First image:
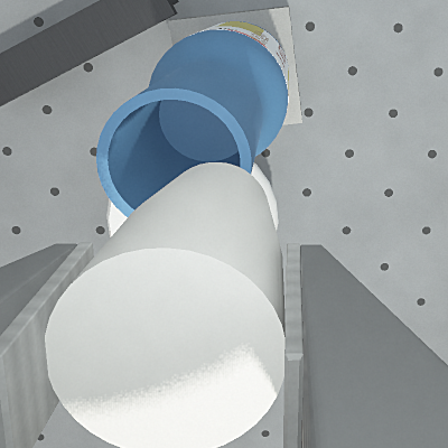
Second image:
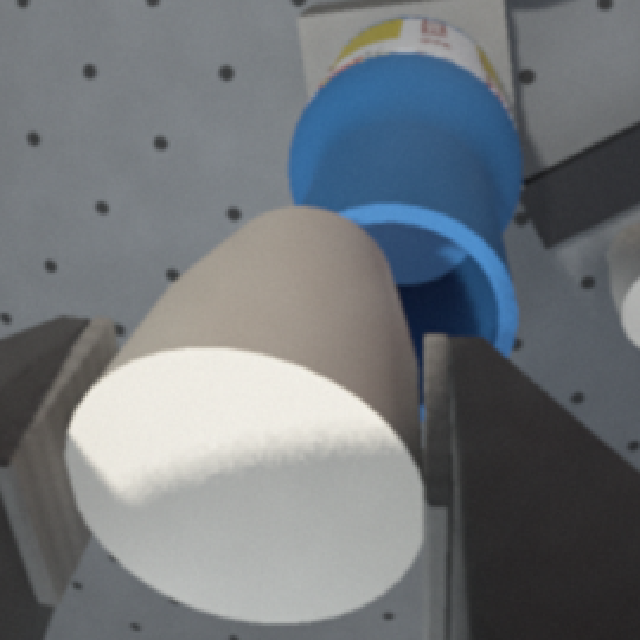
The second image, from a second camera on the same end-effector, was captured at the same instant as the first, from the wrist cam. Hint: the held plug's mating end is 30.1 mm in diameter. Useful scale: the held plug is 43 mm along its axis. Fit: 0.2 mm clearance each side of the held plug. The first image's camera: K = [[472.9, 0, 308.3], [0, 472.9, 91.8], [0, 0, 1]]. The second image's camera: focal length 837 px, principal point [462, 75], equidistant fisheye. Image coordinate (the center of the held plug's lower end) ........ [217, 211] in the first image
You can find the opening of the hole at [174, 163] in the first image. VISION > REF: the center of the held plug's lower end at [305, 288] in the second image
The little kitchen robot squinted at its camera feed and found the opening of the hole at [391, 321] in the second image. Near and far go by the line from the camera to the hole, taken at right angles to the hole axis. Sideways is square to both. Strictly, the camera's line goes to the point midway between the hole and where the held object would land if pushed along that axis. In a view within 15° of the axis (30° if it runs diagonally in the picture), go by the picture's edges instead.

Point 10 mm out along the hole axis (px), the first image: [163, 180]
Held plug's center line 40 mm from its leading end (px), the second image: [246, 482]
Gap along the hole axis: 7.3 mm
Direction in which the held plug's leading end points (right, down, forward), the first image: [-0.03, -0.20, 0.98]
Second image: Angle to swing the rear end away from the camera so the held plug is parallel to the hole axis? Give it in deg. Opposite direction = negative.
0
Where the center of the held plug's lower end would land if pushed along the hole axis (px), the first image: [221, 197]
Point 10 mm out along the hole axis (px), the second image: [388, 357]
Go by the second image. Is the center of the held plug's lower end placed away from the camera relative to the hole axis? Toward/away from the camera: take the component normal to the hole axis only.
No
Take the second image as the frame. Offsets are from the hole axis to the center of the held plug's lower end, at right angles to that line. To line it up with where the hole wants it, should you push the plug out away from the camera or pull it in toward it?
Push out
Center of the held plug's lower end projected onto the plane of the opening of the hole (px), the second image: [312, 265]
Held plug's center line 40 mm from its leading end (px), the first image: [172, 340]
